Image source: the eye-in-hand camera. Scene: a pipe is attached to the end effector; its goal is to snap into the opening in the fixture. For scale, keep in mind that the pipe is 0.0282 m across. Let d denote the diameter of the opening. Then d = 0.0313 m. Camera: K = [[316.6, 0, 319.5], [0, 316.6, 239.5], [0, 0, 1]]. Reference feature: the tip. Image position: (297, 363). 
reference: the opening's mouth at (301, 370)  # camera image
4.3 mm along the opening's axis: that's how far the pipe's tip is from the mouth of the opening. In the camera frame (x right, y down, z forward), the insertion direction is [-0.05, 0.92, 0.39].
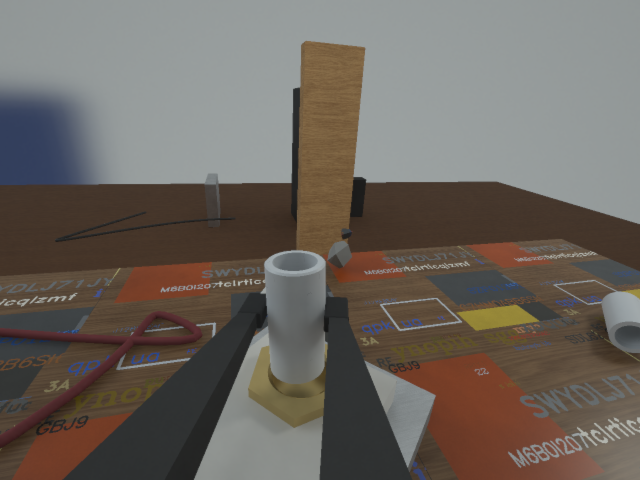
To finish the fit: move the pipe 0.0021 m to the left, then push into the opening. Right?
Not yet. That move goes the wrong way. Swing the pipe's rear end 3 degrees to the right and 3 degrees nearer to the camera, pivoting on its tip. Move the pipe 0.0021 m to the right. Then slide it straight in.
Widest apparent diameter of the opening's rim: 59 px
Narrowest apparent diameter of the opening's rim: 45 px
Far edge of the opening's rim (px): (302, 349)
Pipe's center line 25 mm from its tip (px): (296, 322)
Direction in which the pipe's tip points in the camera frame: [0.00, 0.94, 0.34]
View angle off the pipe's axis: 49 degrees
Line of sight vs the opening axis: 45 degrees
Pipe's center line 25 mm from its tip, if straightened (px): (298, 324)
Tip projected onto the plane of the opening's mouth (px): (297, 369)
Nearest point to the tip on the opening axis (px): (301, 363)
